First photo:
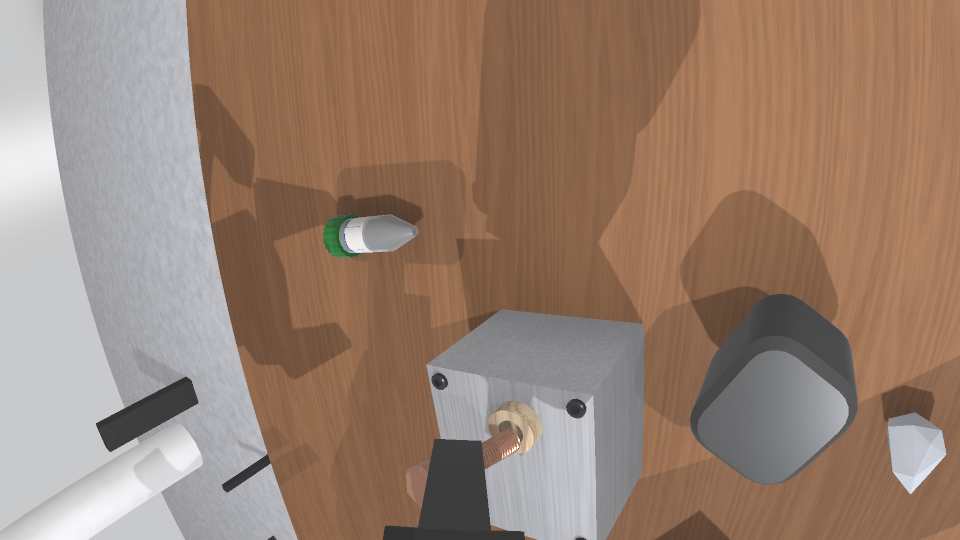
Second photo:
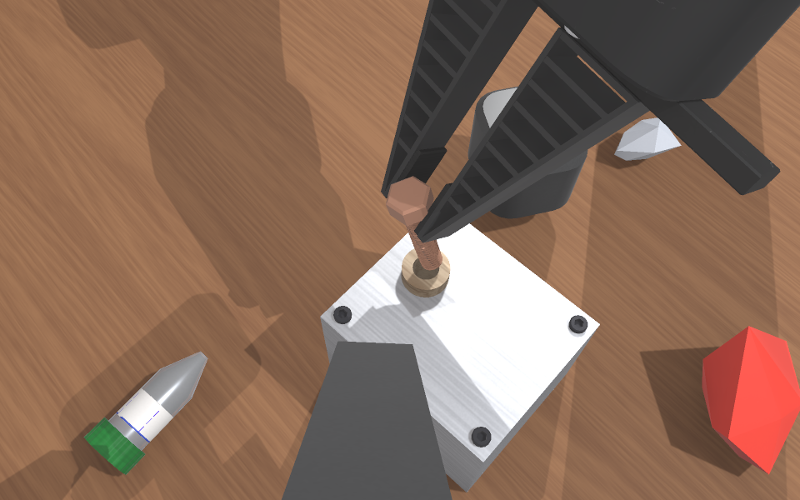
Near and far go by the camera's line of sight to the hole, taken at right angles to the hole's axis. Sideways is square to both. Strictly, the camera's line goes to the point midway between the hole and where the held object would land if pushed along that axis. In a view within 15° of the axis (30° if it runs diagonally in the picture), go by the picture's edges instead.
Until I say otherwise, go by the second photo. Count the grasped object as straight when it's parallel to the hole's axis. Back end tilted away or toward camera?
away

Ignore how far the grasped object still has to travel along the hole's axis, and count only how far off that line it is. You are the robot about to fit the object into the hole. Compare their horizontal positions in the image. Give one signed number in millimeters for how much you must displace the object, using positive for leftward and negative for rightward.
+1.6 mm

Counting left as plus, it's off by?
-1.6 mm

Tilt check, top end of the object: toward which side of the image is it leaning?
Left

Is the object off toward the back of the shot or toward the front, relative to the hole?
Toward the back
